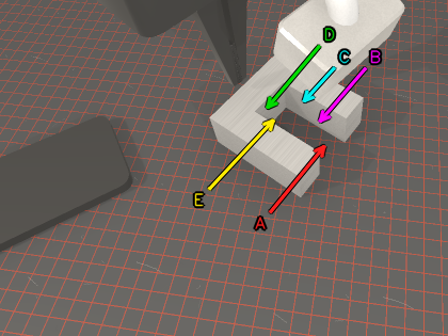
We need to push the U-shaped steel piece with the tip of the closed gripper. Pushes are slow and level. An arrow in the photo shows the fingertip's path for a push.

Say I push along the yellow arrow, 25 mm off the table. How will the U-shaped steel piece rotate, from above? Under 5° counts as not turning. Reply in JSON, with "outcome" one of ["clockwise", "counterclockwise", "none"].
{"outcome": "none"}
